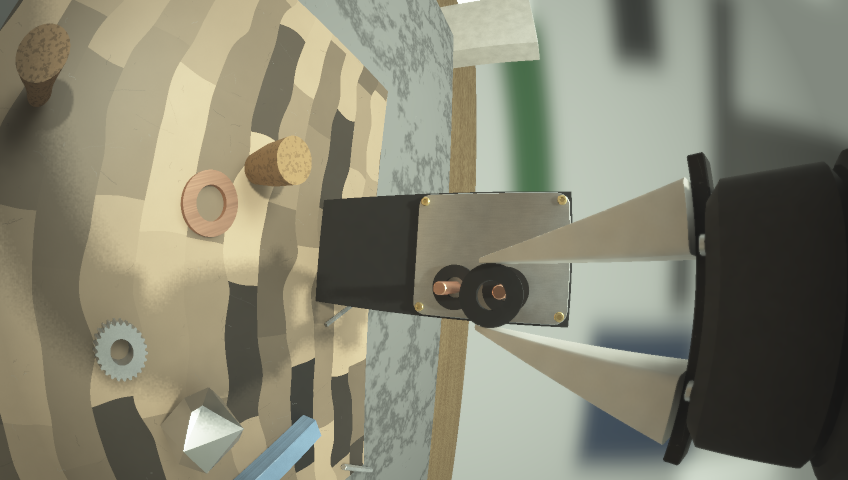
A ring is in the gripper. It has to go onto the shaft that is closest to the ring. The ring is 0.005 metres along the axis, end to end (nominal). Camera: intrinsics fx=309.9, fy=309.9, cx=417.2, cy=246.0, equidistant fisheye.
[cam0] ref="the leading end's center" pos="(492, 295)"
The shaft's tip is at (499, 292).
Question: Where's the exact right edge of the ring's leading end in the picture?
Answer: (523, 294)
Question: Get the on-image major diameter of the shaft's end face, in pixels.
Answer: 13
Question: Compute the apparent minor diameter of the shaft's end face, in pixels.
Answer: 12
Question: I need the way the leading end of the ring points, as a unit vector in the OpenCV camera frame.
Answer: [0.38, 0.17, 0.91]
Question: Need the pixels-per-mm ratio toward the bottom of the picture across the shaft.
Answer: 1.8
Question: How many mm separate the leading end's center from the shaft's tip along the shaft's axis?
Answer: Unclear from nearly end-on: roughly 12 to 30 mm. A side view would settle it.
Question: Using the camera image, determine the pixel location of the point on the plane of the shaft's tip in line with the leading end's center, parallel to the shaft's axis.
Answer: (497, 293)
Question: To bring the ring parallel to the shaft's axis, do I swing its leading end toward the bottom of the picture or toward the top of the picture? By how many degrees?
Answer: Can't tell exactly from this view: probably between 29.0° up and 1.0° down. I'd look again from closer, or from another side.
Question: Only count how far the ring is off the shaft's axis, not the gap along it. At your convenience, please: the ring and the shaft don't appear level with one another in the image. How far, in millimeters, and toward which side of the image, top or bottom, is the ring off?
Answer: Toward the bottom, 1 mm
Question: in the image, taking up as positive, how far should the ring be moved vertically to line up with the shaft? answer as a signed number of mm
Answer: +1 mm
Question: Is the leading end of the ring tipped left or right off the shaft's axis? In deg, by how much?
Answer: Unclear from this view: probably between 6.0° left and 23.0° right. A closer look or another angle would help.
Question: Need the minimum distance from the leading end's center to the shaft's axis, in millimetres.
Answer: 1
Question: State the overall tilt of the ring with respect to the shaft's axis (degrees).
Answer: 3.4
